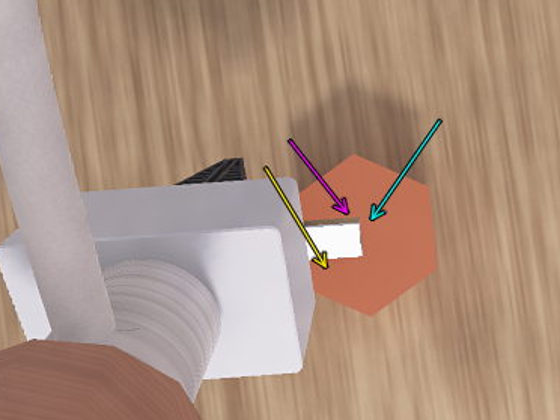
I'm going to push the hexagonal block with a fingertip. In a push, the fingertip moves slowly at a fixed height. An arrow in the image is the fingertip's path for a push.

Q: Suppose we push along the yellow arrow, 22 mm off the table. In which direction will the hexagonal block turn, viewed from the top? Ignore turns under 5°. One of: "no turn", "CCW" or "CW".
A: CCW
